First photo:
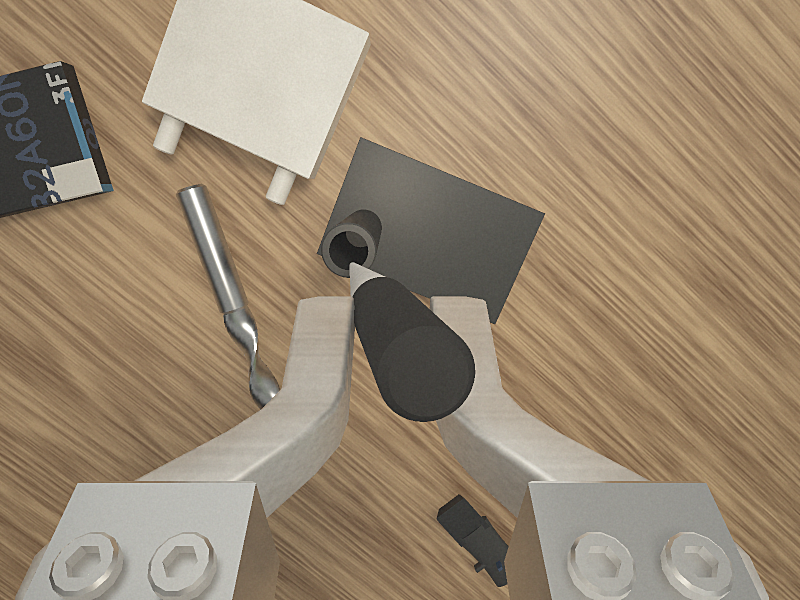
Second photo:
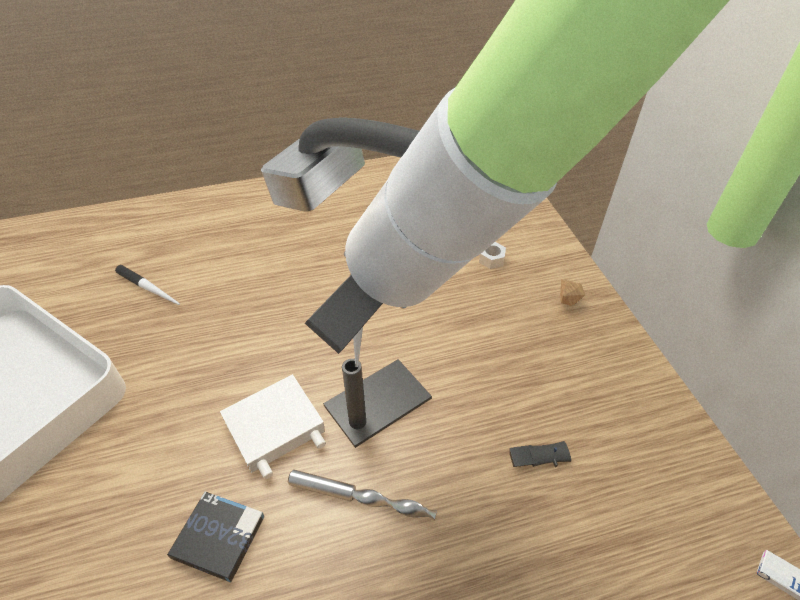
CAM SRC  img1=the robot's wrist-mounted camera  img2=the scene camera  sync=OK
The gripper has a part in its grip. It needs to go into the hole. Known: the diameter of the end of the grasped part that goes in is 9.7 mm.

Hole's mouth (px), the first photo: [348, 250]
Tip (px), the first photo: [352, 266]
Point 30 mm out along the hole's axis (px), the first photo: [337, 267]
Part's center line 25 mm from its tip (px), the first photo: [362, 280]
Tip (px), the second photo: [356, 366]
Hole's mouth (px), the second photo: [351, 366]
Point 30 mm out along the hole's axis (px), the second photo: [348, 340]
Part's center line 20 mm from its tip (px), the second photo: [357, 346]
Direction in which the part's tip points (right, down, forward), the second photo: [-0.07, 0.77, 0.64]
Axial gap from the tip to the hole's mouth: 1.4 mm
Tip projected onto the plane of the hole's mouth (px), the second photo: [356, 367]
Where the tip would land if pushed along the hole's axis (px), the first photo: [353, 265]
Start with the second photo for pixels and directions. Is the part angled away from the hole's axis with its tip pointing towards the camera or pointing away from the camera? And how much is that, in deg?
Towards, 8°
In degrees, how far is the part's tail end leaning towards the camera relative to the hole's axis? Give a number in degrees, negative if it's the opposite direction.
-8
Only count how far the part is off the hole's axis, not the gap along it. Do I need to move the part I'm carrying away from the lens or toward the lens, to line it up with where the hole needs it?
I need to move it away from the lens.
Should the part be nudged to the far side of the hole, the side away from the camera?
Yes
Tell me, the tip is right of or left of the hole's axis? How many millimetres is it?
Right, 3.7 mm
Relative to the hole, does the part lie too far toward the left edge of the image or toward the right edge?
It lies too far toward the right edge.
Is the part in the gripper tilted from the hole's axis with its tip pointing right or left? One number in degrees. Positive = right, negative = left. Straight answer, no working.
-5
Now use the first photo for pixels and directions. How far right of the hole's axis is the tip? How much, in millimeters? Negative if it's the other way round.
+1.2
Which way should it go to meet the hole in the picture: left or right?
Left
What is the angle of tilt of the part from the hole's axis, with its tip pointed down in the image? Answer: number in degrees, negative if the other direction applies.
+1
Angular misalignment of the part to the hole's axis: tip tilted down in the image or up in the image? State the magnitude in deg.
Down, 1°
